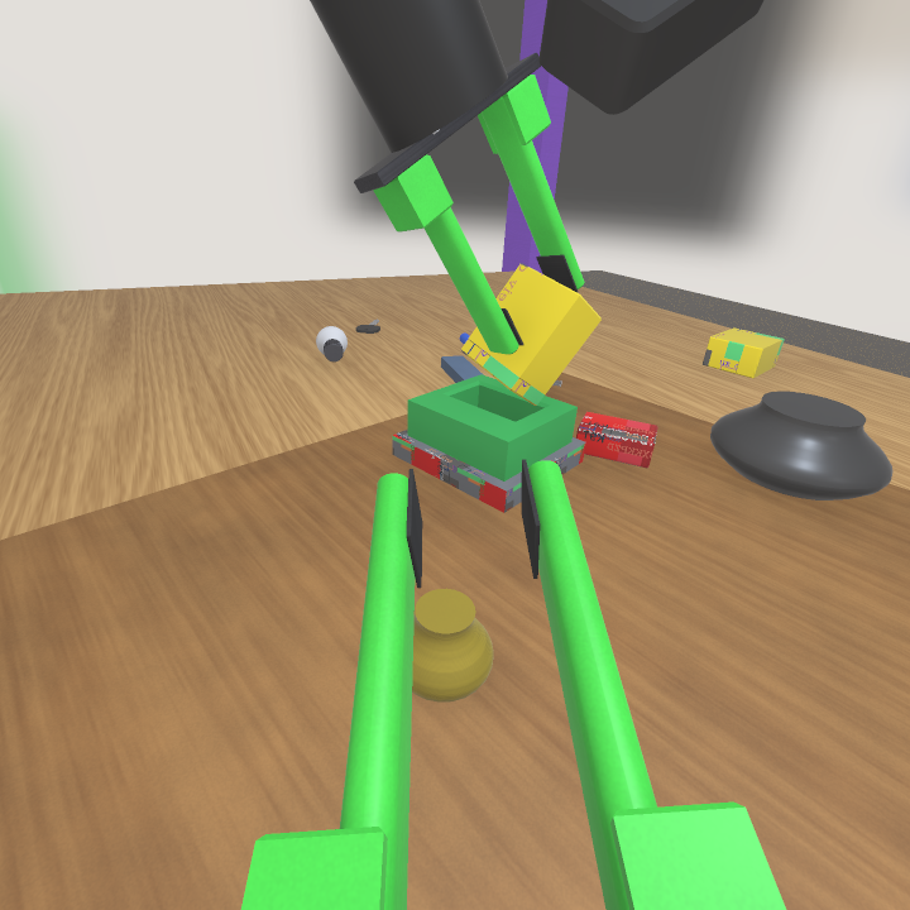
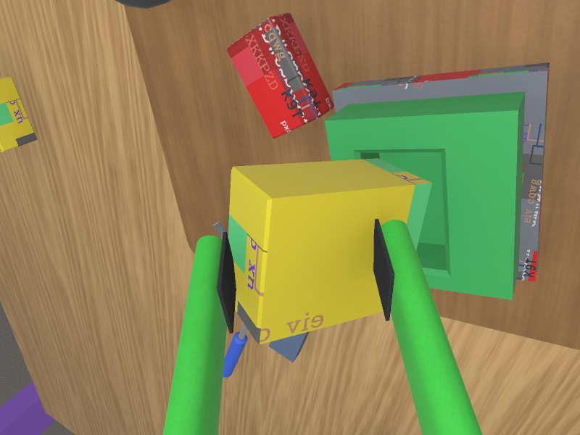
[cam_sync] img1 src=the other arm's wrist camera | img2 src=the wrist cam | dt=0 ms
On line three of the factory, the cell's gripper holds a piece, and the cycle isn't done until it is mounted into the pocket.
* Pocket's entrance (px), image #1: (495, 399)
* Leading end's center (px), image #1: (497, 378)
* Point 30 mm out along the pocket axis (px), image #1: (500, 351)
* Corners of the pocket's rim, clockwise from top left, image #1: (447, 393), (479, 381), (545, 405), (514, 419)
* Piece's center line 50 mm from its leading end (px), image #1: (548, 307)
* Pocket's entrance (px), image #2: (402, 214)
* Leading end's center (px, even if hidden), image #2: (392, 231)
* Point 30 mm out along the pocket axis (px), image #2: (377, 253)
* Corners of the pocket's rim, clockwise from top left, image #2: (358, 154), (439, 154), (445, 273), (373, 263)
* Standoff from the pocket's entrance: 13.5 mm
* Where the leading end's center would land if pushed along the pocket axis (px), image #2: (402, 215)
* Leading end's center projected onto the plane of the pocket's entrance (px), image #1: (495, 399)

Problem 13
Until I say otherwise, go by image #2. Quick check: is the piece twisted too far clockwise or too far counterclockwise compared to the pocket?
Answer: clockwise

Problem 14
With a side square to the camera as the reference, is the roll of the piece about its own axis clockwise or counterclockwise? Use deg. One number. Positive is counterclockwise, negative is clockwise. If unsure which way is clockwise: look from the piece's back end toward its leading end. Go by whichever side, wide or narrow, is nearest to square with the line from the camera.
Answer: -31

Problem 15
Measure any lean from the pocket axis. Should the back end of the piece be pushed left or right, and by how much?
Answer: Right, 35°
